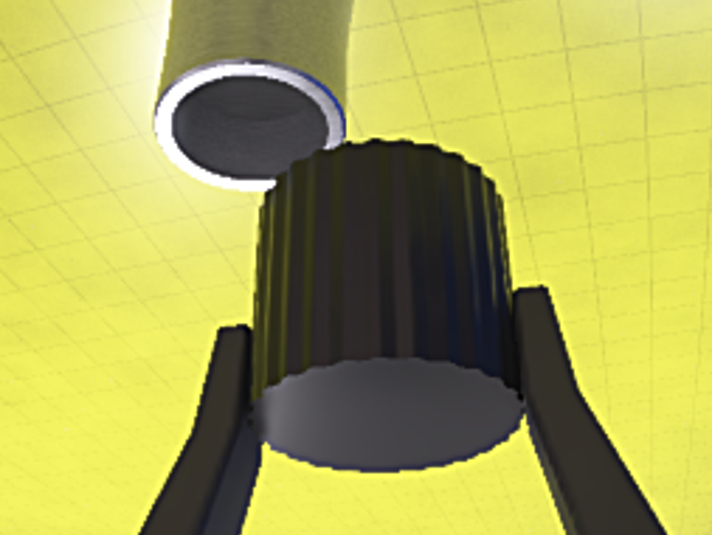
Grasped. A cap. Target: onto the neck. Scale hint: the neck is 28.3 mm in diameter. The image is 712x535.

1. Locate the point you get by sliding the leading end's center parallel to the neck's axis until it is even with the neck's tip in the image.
(380, 146)
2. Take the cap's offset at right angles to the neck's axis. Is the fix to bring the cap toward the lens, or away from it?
Toward the lens, 2.4 mm.
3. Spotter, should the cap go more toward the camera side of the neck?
Yes
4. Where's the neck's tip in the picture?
(249, 131)
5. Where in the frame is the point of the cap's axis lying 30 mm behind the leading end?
(386, 415)
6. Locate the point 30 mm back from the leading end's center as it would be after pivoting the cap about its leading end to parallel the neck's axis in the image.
(386, 414)
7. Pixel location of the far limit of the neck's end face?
(251, 190)
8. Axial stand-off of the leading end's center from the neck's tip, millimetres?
13.5 mm
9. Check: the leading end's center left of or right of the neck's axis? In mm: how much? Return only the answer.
Right, 19.2 mm
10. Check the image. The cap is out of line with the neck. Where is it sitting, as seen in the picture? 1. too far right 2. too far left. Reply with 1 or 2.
1
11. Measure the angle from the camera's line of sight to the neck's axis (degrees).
48°
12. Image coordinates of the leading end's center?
(381, 218)
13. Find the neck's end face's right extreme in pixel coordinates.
(342, 133)
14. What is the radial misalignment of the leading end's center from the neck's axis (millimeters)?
19.4 mm
